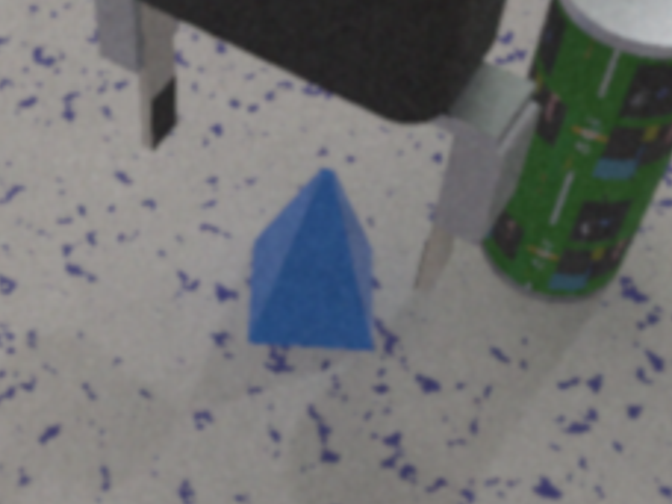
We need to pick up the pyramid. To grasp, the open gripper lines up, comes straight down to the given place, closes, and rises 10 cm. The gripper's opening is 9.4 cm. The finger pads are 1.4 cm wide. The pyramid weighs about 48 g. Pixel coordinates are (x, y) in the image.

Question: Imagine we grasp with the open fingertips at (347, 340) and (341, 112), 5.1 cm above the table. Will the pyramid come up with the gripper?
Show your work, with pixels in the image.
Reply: Way in: clear.
The fingers overlap it by 2.0 cm from their tips.
Width at the pads: 1.5 cm
Once gripped, the pads press on it about 15° from head-on.
Weight: about 48 g
Center of mass: (315, 264), 0.4 cm horizontally from the middle of where it's gripped
The pads can hold that.
Answer: Yes
